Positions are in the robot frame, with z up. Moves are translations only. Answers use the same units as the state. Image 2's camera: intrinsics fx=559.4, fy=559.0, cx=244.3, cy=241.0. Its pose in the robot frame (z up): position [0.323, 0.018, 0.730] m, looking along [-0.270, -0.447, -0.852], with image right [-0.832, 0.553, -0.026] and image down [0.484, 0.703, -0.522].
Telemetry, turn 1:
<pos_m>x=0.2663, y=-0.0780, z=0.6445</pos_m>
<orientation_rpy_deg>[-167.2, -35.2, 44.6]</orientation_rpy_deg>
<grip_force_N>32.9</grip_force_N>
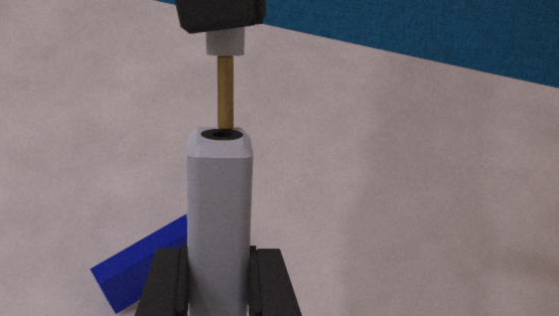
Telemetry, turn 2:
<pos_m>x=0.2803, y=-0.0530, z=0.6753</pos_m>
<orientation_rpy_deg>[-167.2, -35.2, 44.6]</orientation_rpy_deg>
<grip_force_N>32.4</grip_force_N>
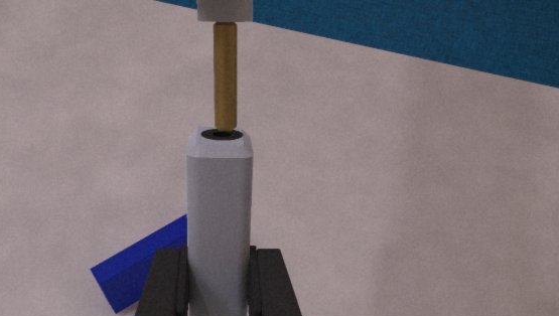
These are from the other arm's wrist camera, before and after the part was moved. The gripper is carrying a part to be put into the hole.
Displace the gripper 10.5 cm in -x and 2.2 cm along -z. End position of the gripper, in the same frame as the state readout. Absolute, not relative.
x=0.1753, y=-0.0530, z=0.6533

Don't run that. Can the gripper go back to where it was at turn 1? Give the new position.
x=0.2663, y=-0.0780, z=0.6445
